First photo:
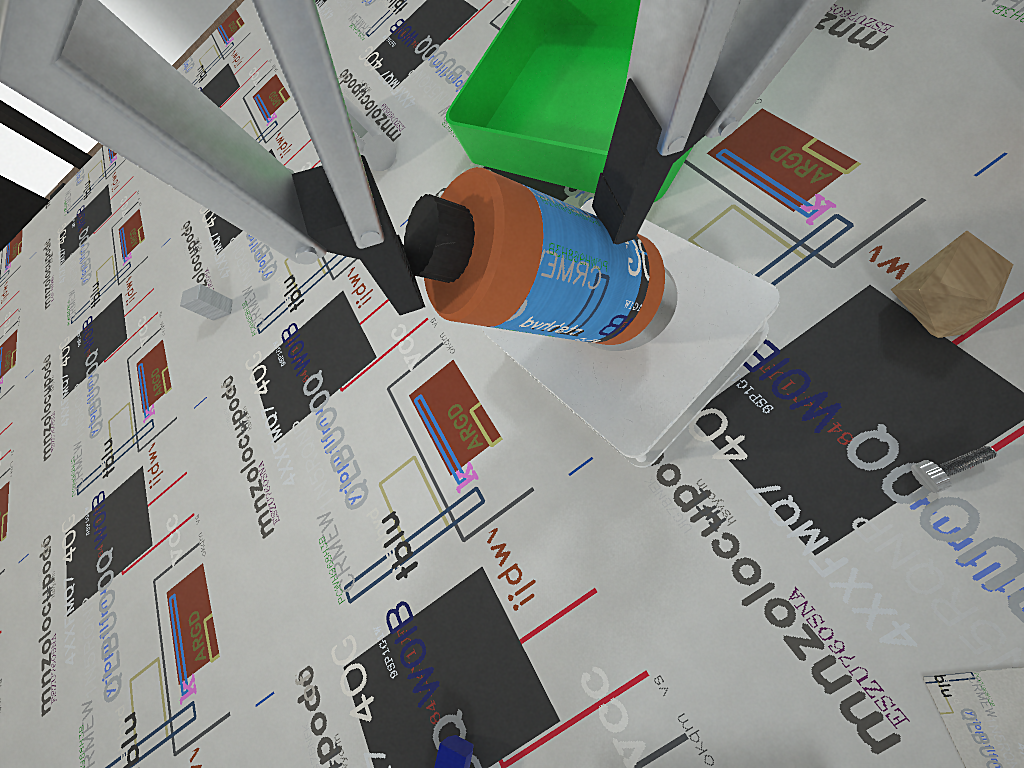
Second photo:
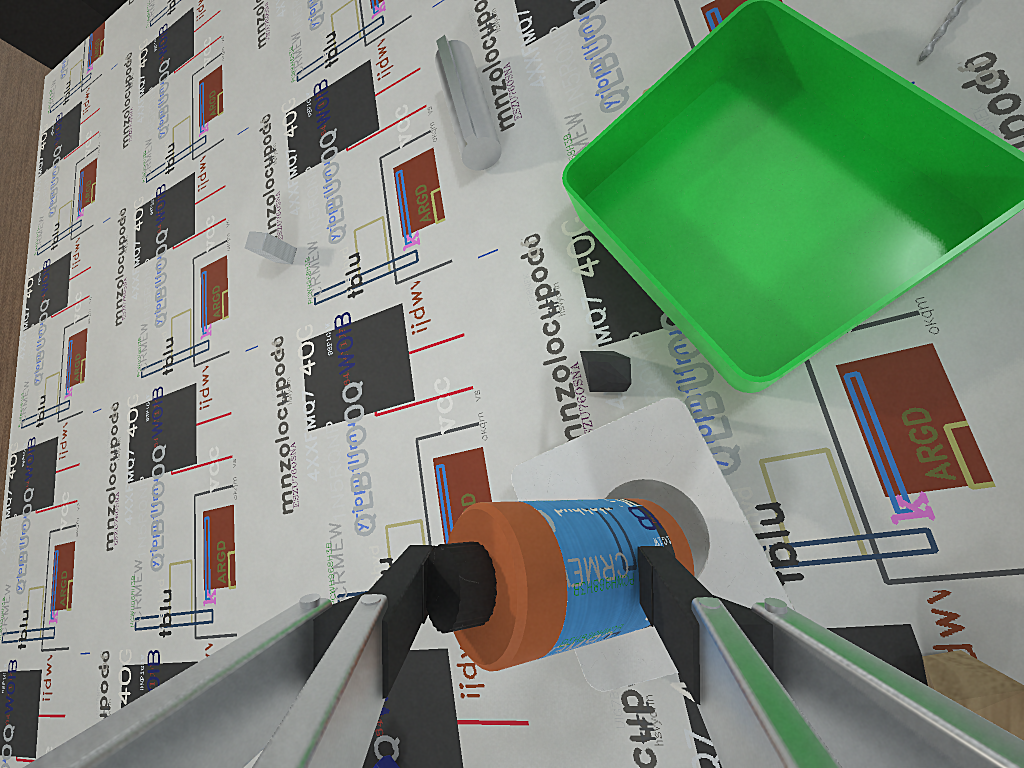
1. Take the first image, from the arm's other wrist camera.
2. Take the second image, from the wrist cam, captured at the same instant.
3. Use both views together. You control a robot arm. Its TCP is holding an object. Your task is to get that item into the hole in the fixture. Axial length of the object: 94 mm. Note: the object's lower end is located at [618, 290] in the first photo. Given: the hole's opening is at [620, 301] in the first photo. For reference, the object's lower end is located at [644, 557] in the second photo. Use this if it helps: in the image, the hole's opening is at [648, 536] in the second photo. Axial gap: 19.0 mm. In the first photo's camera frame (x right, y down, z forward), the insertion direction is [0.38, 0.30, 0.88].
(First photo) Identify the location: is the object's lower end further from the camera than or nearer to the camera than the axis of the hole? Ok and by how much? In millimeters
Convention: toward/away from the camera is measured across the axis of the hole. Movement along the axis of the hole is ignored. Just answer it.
nearer, 5 mm

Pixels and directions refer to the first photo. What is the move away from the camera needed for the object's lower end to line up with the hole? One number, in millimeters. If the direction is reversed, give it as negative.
5
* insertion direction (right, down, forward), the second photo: [0.38, 0.15, 0.91]
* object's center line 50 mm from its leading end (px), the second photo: [554, 570]

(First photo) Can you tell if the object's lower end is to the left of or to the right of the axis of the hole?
right

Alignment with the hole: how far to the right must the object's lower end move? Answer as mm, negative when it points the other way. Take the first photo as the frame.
-1
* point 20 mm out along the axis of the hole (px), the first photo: [613, 279]

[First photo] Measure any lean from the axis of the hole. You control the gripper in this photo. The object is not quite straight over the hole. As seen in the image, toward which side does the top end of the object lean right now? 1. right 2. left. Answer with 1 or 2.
2

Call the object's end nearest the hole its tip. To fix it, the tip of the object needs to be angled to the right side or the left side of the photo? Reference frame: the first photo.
It needs to be angled to the left side.
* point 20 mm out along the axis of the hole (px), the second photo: [644, 544]
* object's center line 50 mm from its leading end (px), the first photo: [531, 266]
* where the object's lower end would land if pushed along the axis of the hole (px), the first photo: [624, 310]
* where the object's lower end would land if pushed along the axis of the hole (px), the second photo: [648, 548]
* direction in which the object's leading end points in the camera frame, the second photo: [0.81, 0.13, 0.56]

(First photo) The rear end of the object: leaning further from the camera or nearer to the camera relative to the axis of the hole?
nearer

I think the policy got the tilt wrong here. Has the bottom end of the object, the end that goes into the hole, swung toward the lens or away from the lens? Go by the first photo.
away
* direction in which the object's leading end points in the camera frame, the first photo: [0.79, 0.04, 0.61]

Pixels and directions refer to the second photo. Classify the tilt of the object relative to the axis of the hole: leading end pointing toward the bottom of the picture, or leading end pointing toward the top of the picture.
down

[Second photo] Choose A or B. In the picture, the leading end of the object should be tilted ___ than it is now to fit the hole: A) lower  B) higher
B
